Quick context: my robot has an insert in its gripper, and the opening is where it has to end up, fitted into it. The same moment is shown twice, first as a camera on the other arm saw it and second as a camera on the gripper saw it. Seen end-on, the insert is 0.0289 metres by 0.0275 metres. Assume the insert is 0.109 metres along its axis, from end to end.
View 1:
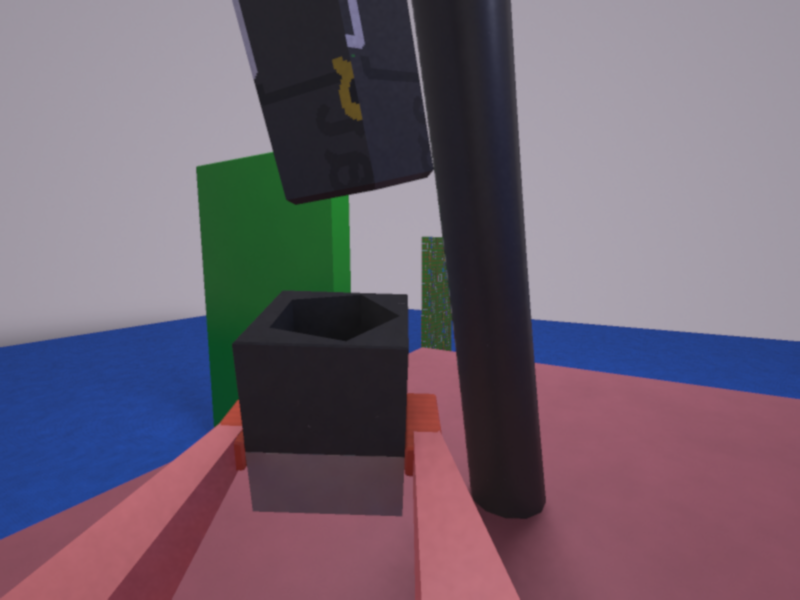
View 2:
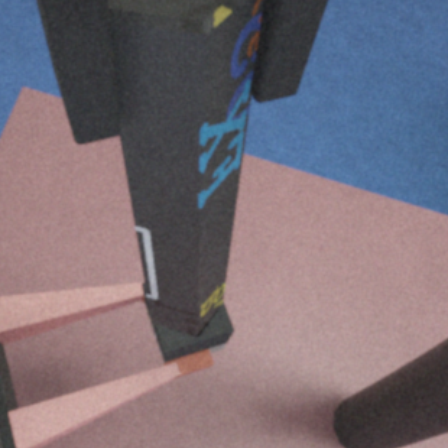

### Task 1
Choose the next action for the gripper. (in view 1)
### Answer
Swing the insert's back end 12° right and 3° towards the camera, pivoting on its tip. Move the insert 5.9 mm left and 6.0 mm away from the camera. Then guide it straight in.

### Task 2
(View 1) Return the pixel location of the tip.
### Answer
(359, 191)

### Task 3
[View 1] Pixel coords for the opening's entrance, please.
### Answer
(334, 313)

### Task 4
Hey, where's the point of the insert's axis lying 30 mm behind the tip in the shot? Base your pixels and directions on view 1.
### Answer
(322, 19)

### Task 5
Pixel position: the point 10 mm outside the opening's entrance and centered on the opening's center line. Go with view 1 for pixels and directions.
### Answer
(333, 273)

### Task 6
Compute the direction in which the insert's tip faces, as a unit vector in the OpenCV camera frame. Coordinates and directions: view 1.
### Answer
[0.19, 0.93, 0.30]

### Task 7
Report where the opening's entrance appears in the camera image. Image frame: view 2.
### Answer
(187, 306)

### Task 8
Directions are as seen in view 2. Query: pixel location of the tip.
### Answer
(183, 303)

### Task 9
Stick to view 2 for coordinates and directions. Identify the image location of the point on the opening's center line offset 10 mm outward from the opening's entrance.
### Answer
(188, 299)

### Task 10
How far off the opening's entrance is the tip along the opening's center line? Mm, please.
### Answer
28.6 mm

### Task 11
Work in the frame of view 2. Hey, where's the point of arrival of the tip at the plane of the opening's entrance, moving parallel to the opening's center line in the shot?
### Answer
(181, 323)

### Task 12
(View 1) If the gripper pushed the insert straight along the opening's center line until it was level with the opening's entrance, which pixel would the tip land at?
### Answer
(360, 323)

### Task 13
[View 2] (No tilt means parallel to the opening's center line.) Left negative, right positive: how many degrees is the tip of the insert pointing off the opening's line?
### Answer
4°

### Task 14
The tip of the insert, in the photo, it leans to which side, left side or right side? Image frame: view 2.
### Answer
right
